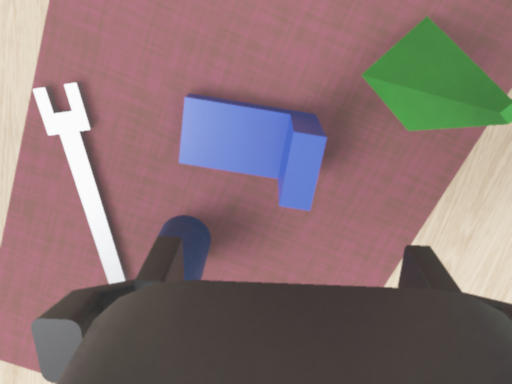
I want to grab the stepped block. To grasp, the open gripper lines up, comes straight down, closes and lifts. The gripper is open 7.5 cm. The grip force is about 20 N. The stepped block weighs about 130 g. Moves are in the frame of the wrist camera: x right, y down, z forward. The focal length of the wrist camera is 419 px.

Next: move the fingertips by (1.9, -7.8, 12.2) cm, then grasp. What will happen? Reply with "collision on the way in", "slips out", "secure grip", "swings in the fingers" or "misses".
misses

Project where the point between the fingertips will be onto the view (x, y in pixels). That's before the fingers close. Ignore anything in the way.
(304, 108)

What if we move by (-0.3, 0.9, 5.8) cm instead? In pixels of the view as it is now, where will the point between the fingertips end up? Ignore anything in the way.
(275, 260)
